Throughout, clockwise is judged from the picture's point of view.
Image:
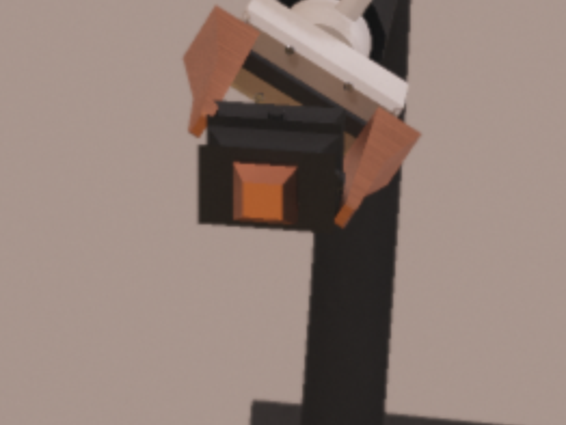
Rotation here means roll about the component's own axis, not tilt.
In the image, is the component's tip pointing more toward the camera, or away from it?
Toward

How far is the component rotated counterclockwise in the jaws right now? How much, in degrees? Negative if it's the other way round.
29.8
